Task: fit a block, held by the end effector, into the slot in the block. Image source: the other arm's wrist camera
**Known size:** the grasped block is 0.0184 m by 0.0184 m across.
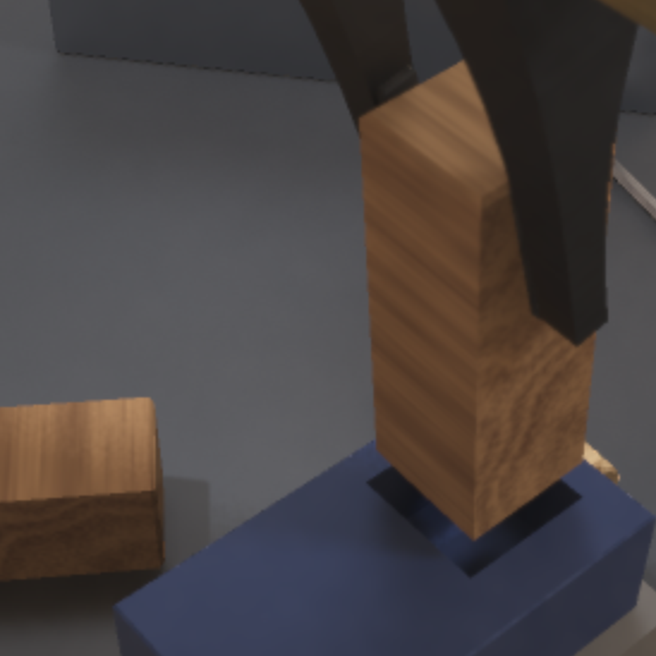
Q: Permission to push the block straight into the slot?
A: Not yet. Swing the block's tail end 3 degrees right and 3 degrees to the far side, pivoting on its tip. Shift the block 1 mm to the near side. Then slide it straight in.
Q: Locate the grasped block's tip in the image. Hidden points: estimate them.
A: (478, 459)
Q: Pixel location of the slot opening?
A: (474, 489)
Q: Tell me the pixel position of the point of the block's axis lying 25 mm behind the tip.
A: (482, 325)
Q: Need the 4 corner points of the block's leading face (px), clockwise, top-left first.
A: (384, 454), (483, 388), (574, 465), (473, 537)
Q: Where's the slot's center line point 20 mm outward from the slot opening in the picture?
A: (484, 382)
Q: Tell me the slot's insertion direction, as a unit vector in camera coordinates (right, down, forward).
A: [-0.02, 0.71, 0.71]
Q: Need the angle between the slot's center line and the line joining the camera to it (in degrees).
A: 40 degrees
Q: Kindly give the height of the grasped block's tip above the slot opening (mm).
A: 5 mm
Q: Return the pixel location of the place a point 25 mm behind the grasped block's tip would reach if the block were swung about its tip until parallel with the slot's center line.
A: (492, 318)
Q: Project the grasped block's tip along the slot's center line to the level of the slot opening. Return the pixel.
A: (476, 483)
